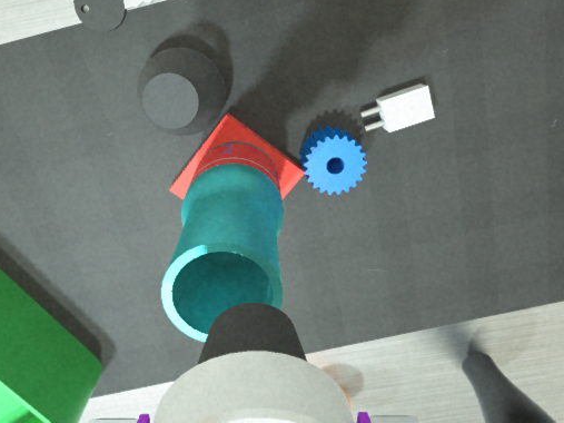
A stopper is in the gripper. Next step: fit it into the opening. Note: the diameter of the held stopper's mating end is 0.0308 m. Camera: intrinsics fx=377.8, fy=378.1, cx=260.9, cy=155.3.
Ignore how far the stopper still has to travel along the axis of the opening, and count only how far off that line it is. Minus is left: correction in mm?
-9.5 mm
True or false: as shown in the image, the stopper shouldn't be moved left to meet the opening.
False
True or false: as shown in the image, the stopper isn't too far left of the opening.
True
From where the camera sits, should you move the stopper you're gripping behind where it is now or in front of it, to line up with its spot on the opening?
In front
